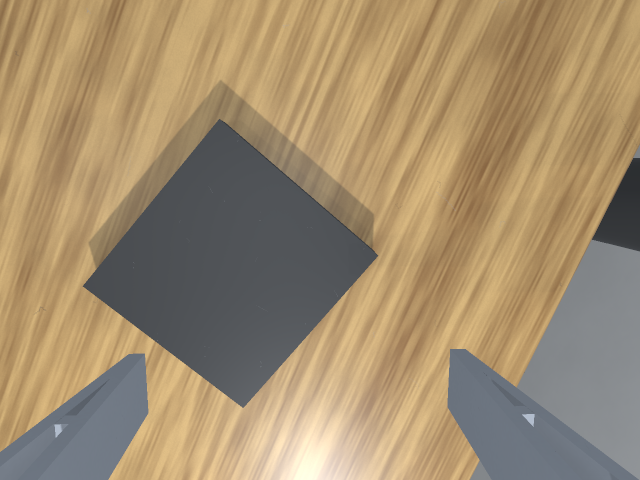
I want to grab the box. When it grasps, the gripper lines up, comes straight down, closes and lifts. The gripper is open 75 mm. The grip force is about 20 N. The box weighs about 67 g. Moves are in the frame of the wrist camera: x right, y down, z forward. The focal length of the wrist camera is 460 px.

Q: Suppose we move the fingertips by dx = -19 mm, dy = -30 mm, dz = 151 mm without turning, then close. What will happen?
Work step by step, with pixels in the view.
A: Open fingertips: (213, 249) and (343, 248)
Their height above the table: 8 mm
Way in: a finger hits the box at (208, 239).
Answer: A finger hits the box on the way in.

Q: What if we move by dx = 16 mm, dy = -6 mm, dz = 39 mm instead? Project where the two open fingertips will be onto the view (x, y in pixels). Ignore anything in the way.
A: (241, 329) and (465, 326)

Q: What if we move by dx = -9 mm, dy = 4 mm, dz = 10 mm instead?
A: (125, 388) and (405, 383)

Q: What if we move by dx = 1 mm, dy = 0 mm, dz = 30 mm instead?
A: (185, 354) and (424, 350)

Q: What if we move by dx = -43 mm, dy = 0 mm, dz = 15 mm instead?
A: (11, 366) and (281, 362)
